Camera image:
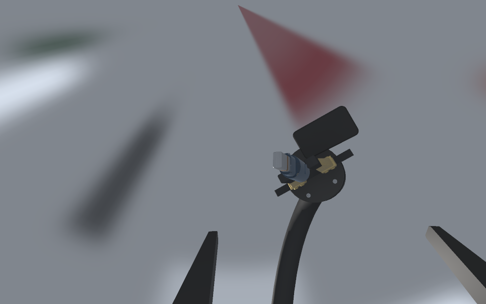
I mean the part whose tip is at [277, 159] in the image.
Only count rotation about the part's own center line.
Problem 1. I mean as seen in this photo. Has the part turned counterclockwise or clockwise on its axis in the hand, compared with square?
clockwise

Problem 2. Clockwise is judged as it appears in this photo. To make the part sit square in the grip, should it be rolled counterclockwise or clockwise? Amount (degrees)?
counterclockwise, 28 degrees

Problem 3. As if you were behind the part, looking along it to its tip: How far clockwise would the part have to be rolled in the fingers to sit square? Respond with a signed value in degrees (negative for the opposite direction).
28

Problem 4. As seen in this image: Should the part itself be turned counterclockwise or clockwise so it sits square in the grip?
counterclockwise
